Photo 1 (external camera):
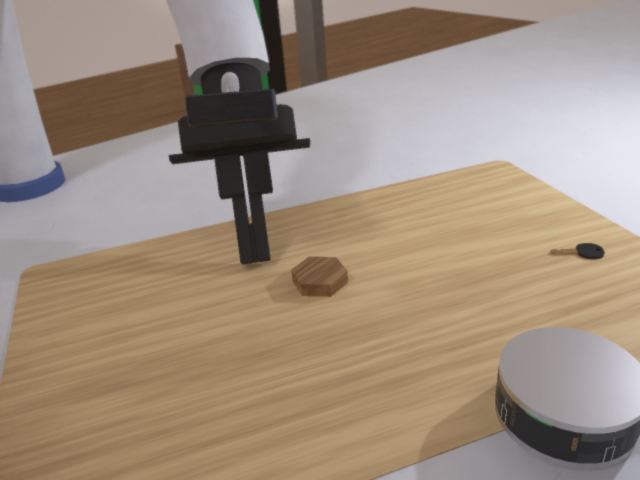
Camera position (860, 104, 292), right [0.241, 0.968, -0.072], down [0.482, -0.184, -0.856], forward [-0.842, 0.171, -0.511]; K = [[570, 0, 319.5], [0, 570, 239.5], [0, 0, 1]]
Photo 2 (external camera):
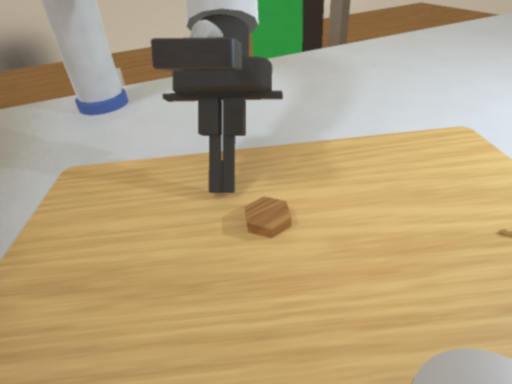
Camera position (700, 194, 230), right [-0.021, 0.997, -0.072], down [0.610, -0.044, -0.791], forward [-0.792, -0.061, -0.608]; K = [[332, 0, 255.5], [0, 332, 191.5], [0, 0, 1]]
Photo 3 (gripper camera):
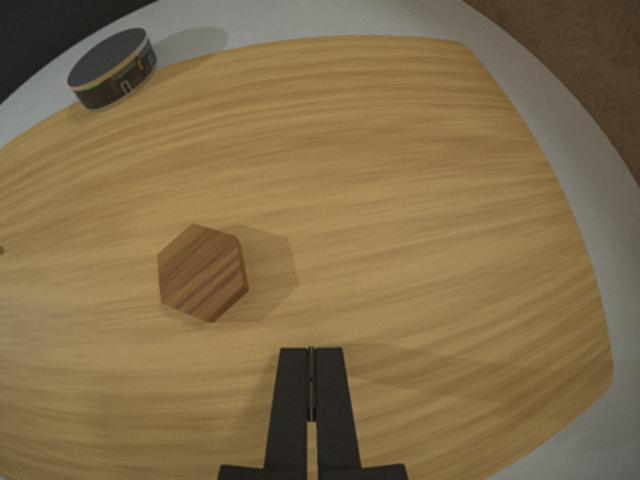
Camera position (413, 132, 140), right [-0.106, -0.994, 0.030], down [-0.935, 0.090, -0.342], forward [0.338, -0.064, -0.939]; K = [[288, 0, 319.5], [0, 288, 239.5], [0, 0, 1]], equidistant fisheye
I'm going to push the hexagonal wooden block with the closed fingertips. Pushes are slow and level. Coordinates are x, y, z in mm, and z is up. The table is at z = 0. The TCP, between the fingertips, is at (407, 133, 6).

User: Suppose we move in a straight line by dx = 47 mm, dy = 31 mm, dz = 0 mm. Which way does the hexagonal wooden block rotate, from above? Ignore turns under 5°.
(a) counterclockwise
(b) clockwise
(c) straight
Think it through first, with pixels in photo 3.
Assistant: The push goes from (311, 354) to (240, 261).
In photo 3, it goes mostly up.
The center of mass is at (201, 272).
The push's line passes right of the center of mass.
Pushing up, right of the center of mass, turns it counterclockwise.
Answer: a
